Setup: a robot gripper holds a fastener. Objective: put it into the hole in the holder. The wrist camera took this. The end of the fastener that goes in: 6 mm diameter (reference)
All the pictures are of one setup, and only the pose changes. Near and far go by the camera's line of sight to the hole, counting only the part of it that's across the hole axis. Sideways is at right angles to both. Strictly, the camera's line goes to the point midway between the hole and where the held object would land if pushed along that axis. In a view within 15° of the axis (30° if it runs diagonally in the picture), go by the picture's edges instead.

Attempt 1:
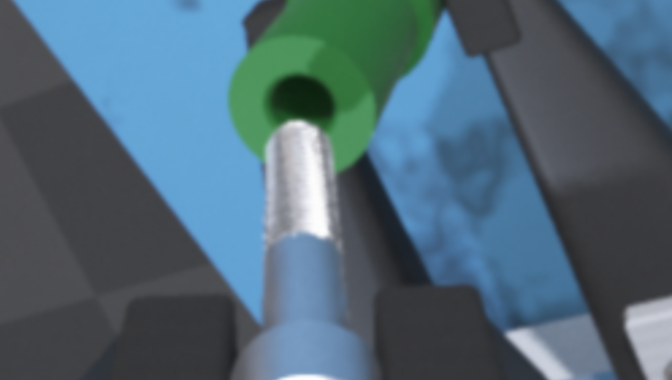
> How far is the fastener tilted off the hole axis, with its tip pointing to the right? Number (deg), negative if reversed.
-16.0
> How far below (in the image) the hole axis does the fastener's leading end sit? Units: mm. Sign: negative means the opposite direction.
+2
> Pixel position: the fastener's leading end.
(299, 150)

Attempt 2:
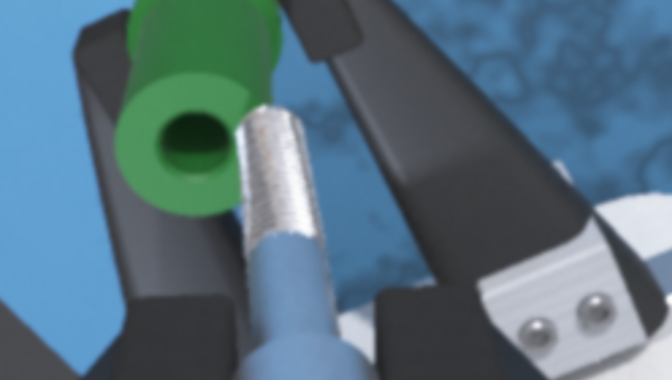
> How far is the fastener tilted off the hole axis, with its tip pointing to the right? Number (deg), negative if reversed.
-2.5
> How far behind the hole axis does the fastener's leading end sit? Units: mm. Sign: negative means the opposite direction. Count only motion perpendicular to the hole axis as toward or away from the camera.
-2
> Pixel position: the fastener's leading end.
(270, 133)

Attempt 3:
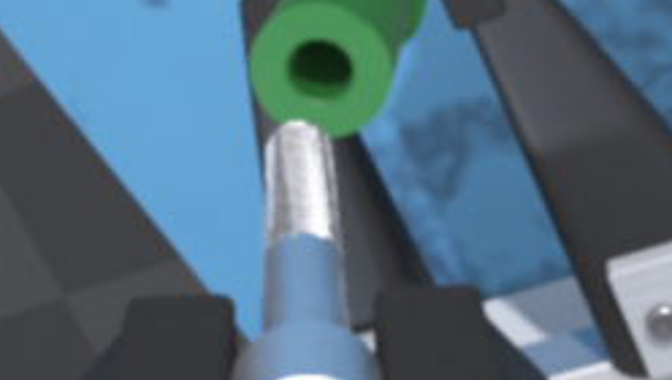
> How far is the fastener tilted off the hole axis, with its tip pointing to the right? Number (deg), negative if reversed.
-10.6
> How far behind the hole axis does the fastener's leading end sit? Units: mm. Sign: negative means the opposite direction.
+2
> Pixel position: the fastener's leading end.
(299, 150)

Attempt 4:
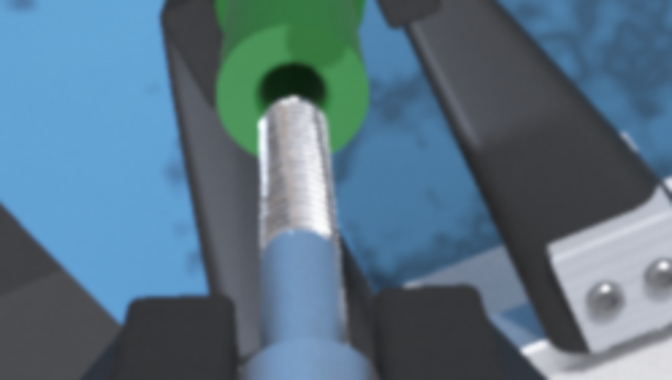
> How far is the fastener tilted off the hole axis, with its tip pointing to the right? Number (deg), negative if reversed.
-0.8
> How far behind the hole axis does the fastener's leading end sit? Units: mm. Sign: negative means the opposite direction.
0
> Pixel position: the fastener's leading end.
(293, 126)

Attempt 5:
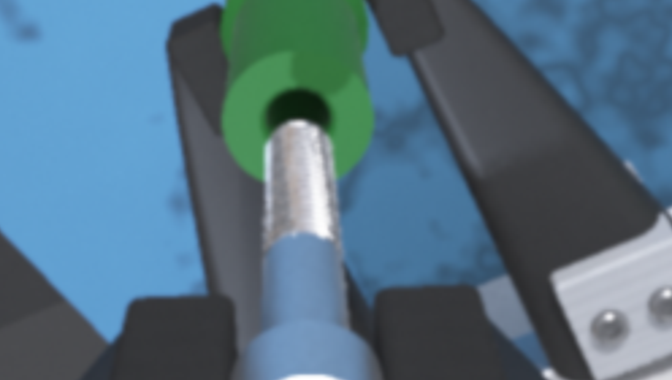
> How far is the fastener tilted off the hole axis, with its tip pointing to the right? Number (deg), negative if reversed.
0.0
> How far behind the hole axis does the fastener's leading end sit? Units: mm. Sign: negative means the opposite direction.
0
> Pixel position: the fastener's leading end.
(299, 150)
